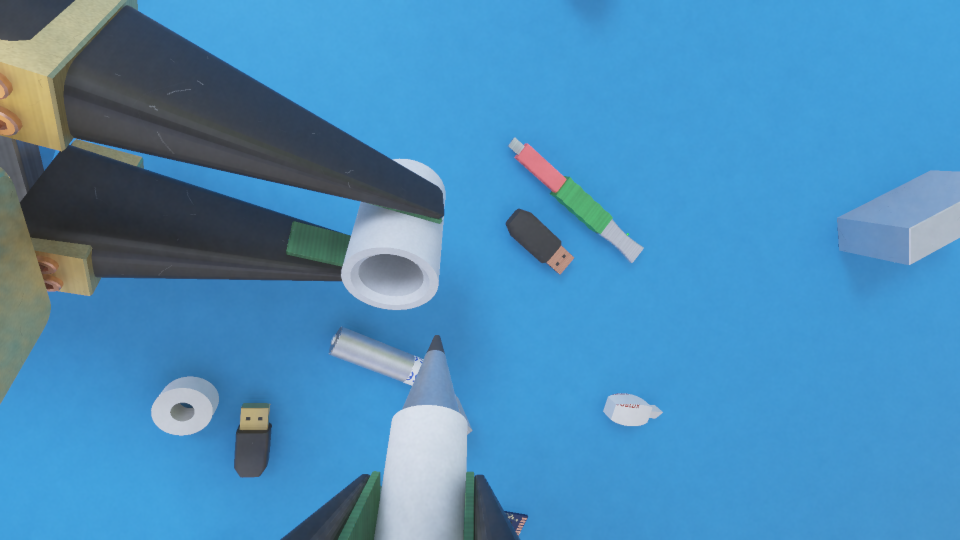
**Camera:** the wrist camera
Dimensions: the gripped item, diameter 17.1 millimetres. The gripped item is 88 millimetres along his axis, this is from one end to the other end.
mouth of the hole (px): (390, 281)

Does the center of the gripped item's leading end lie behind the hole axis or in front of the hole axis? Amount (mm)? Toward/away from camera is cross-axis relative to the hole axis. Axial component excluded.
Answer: in front, 4 mm

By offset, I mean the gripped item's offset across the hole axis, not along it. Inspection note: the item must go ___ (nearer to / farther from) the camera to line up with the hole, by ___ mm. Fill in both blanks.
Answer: Farther from, 4 mm
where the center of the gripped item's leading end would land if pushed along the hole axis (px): (441, 279)
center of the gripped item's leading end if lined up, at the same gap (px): (380, 338)

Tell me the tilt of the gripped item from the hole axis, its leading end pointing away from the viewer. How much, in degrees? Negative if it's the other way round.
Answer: 4

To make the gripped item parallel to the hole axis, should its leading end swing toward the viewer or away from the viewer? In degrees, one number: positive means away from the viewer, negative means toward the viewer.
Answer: -4
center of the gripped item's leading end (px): (437, 336)
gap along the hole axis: 20 mm
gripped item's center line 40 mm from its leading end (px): (423, 496)
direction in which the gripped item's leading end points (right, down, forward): [0.00, -0.69, 0.72]
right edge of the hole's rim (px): (422, 285)
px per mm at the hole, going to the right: 3.4
